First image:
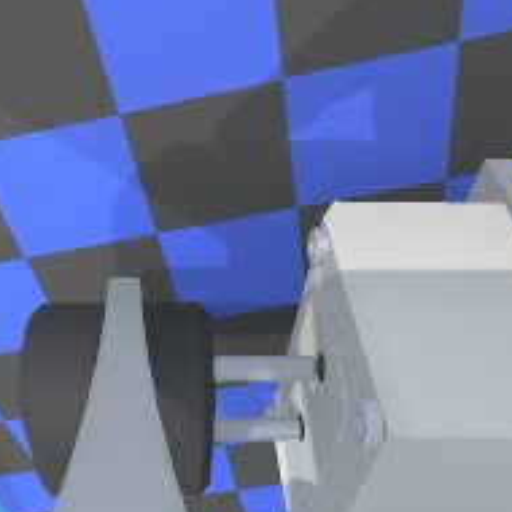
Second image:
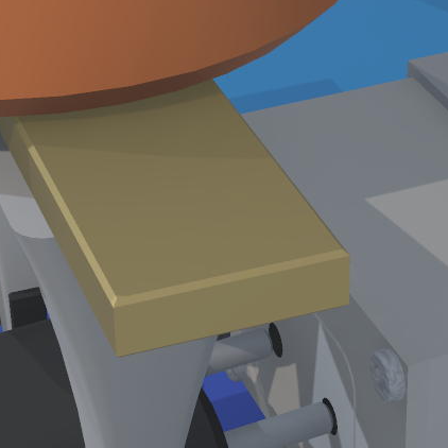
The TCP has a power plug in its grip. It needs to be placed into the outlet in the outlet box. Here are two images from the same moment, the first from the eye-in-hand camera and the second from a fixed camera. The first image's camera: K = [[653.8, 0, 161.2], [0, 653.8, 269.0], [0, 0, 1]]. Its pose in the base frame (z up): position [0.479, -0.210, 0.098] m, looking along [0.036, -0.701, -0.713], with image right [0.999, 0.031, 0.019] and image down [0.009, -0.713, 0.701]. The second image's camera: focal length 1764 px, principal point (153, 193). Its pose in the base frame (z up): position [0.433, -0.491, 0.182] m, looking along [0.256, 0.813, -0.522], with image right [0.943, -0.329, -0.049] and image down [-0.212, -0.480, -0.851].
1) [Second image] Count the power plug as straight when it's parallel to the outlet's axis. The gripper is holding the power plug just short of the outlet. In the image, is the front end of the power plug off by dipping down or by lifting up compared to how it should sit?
up
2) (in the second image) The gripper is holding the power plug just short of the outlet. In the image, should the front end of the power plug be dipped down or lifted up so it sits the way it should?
down
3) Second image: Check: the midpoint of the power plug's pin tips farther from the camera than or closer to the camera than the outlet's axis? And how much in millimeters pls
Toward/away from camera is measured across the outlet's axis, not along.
0.1 mm closer
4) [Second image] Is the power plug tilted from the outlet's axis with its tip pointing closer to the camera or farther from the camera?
Farther
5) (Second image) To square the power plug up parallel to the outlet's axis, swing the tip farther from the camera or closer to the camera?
Closer
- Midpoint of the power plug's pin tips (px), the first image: (306, 399)
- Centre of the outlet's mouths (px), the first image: (310, 399)
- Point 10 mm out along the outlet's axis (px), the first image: (255, 399)
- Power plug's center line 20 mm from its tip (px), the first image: (196, 401)
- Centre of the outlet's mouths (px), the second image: (301, 377)
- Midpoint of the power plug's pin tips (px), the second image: (296, 377)
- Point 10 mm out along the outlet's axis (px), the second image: (235, 394)
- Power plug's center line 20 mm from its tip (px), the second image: (165, 418)
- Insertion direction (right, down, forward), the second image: [0.94, -0.21, 0.26]
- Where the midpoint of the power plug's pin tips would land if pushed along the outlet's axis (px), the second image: (301, 376)
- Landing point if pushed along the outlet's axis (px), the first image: (310, 399)
